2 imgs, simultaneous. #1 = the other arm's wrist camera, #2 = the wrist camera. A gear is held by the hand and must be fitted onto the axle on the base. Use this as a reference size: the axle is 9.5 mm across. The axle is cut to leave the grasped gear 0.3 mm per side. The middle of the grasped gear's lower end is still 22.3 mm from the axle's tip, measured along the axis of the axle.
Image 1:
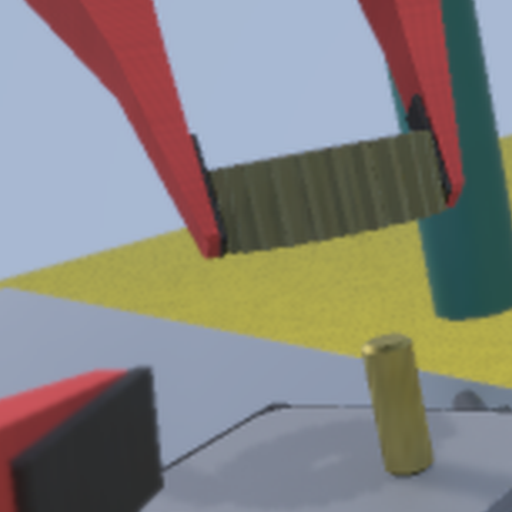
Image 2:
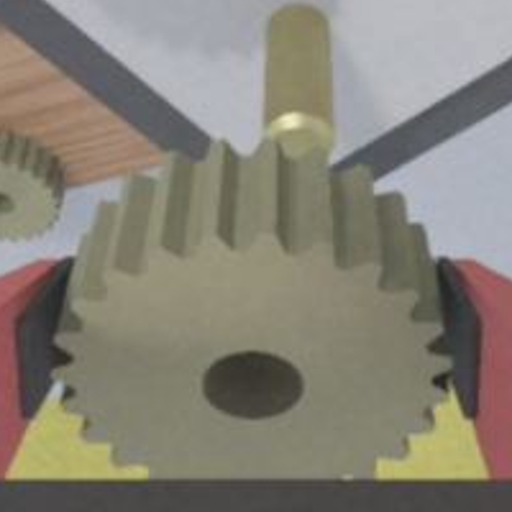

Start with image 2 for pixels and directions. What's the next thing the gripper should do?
Tilt the gear's tail end 8° away from the viewer, pivoting on its leading end. Shift the gear 5 mm to the right. Then guide it straight on.
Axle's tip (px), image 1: (385, 339)
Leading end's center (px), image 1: (338, 230)
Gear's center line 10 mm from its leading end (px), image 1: (326, 175)
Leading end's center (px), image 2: (256, 284)
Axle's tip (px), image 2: (298, 148)
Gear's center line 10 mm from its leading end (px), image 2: (254, 350)
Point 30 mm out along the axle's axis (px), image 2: (299, 340)
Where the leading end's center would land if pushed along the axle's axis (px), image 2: (261, 148)
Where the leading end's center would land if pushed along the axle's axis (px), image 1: (361, 346)
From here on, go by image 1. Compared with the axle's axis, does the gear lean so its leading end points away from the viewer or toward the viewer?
Toward
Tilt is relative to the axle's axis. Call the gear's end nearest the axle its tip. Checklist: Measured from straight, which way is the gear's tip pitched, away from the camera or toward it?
The tip is pitched 8° toward the camera.
